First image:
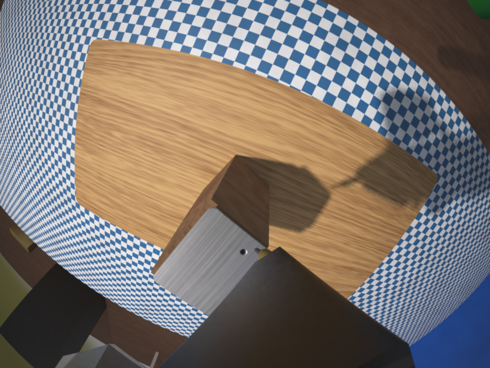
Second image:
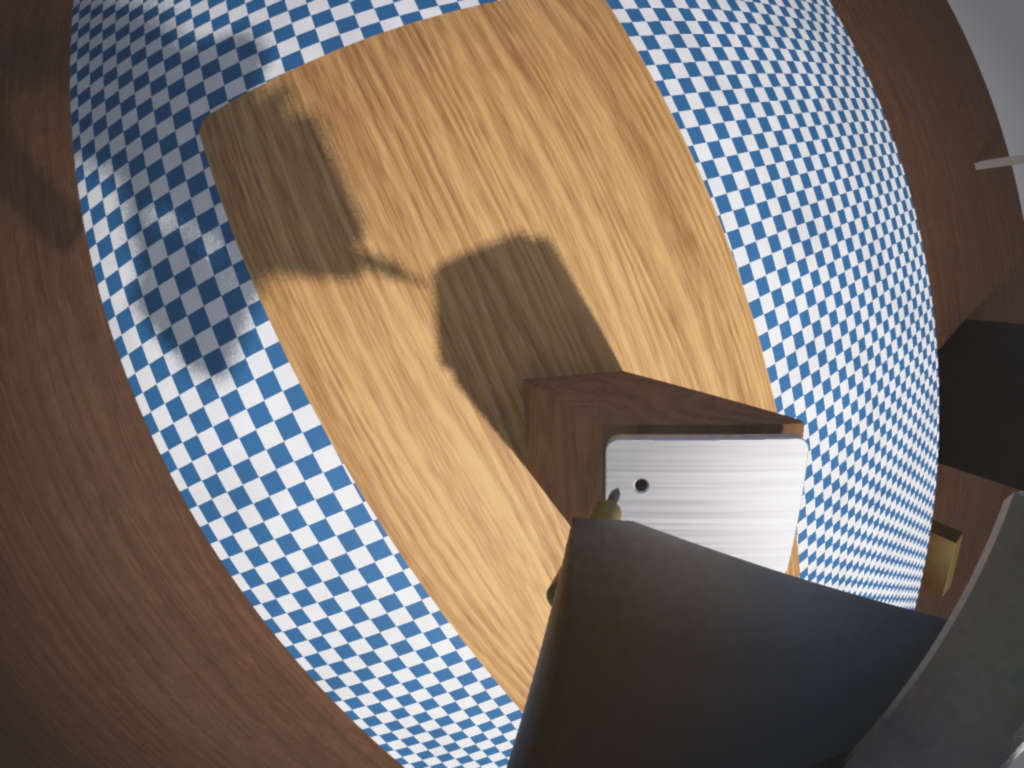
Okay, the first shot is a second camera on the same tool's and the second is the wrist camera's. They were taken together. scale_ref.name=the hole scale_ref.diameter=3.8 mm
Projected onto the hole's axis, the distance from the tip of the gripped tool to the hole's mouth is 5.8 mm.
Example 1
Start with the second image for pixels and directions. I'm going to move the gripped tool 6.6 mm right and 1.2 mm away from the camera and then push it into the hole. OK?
No. Swing the gripped tool's rear end 6 degrees right, pivoting on its tip. Then make that move, and guide it straight in.
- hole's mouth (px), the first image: (243, 252)
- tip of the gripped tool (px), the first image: (254, 248)
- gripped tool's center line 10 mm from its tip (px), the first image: (260, 252)
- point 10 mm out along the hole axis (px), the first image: (247, 258)
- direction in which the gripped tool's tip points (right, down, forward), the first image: [-0.29, 0.06, 0.96]
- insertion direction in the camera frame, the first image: [-0.23, -0.03, 0.97]
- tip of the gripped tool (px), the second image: (618, 488)
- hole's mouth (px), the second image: (641, 485)
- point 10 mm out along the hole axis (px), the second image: (640, 499)
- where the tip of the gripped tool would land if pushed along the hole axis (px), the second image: (619, 480)
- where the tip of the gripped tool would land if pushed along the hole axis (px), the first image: (252, 245)

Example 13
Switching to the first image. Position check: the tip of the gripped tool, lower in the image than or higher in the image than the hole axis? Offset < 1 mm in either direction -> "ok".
higher

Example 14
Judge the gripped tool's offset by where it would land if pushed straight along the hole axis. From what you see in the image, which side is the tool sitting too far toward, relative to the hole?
The right

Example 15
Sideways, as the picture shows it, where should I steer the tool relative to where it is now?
Further left
